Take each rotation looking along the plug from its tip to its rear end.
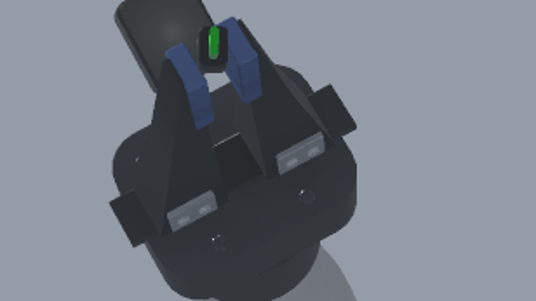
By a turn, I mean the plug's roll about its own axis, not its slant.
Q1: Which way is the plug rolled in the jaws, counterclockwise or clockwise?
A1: clockwise
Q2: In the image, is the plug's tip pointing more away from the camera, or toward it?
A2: toward
